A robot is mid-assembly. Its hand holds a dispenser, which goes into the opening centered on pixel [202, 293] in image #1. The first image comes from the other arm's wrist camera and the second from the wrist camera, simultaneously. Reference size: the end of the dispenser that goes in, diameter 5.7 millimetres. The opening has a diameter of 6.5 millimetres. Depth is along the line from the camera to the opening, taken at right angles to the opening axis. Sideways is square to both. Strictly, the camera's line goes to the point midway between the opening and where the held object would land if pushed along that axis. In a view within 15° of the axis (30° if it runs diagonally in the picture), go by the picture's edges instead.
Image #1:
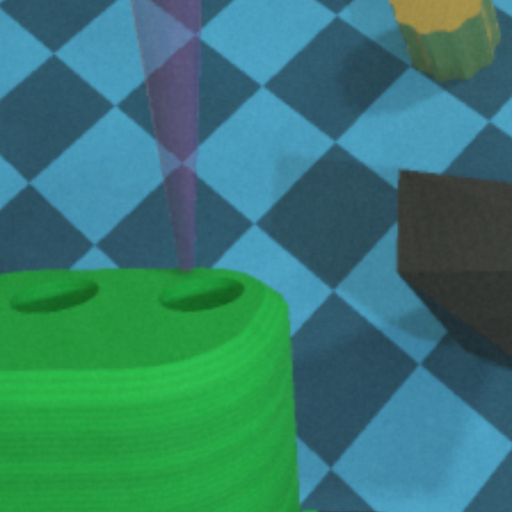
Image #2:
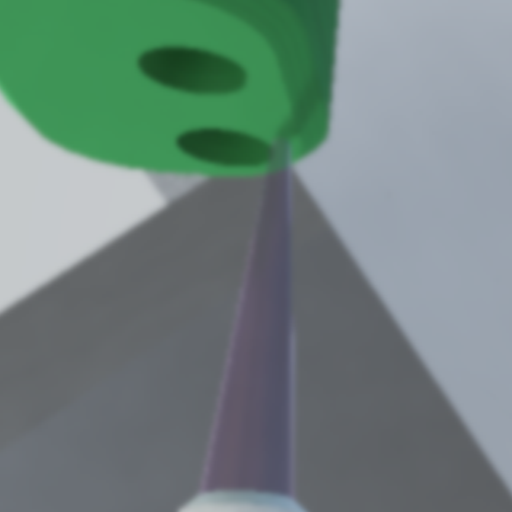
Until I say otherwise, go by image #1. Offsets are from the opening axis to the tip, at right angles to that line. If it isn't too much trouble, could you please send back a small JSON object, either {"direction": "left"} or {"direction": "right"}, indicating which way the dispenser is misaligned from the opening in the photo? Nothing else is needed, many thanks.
{"direction": "left"}

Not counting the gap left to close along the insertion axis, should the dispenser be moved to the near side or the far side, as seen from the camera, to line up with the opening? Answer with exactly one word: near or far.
near

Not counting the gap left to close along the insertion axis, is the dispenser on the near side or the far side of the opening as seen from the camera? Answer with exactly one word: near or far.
far
